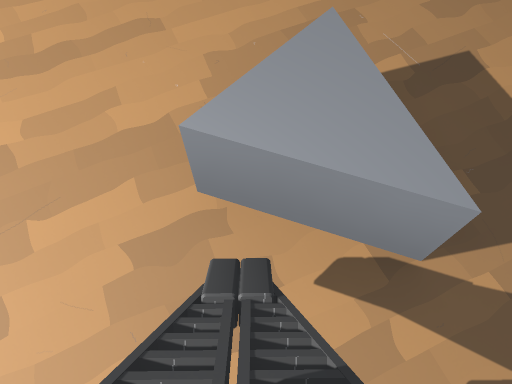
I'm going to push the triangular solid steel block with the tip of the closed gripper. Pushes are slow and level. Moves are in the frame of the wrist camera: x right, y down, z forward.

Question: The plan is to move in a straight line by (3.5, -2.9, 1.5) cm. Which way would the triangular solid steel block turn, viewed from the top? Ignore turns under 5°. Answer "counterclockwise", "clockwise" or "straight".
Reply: counterclockwise

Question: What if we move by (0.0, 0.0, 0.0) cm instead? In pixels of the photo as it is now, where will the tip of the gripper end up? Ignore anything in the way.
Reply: (240, 273)
